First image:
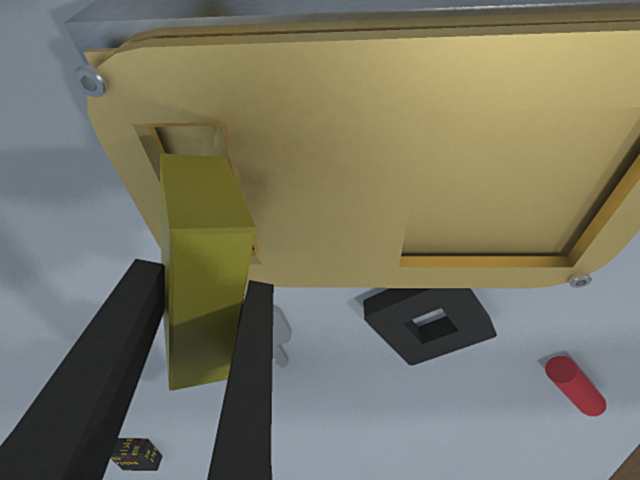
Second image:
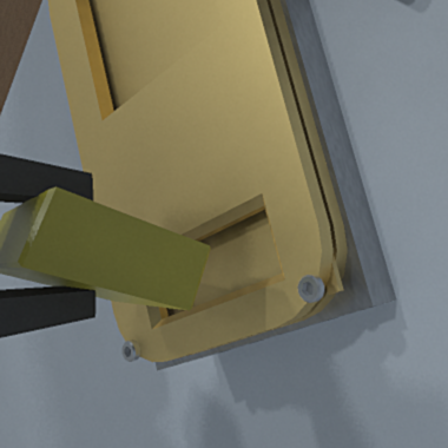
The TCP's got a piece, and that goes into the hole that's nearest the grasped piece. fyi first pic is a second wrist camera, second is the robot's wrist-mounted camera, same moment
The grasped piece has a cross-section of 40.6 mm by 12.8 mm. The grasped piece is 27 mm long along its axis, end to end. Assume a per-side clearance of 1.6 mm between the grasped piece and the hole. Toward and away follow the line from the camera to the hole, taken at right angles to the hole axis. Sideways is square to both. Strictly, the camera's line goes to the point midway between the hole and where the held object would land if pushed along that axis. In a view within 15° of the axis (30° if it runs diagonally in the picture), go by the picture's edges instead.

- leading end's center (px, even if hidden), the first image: (190, 234)
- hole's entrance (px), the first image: (209, 206)
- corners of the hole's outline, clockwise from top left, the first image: (145, 132), (218, 130), (255, 260), (202, 260)
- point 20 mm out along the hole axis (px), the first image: (187, 268)
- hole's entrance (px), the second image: (201, 267)
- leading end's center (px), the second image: (159, 278)
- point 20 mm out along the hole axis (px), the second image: (120, 272)
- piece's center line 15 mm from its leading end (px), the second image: (84, 255)
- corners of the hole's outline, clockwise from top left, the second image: (141, 262), (258, 204), (276, 273), (154, 320)
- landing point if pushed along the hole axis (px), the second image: (199, 275)
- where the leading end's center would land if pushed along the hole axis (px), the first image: (202, 203)
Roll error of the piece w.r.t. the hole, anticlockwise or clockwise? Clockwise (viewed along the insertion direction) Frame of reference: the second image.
clockwise
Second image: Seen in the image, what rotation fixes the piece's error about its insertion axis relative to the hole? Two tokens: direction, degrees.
anticlockwise 18
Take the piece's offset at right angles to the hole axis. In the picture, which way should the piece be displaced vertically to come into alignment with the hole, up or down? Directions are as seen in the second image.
Up
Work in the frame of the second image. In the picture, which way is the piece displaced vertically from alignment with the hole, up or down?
Down
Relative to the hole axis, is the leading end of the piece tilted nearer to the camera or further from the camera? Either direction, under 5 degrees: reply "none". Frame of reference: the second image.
nearer
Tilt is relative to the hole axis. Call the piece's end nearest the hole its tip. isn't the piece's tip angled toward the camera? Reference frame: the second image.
yes
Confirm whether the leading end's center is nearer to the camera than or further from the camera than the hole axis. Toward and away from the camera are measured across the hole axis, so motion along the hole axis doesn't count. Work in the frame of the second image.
further
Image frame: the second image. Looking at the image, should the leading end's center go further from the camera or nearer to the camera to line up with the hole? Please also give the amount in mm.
nearer, 1.0 mm
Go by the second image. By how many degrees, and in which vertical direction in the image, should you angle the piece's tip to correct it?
21° up
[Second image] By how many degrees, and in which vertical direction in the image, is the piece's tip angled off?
21° down
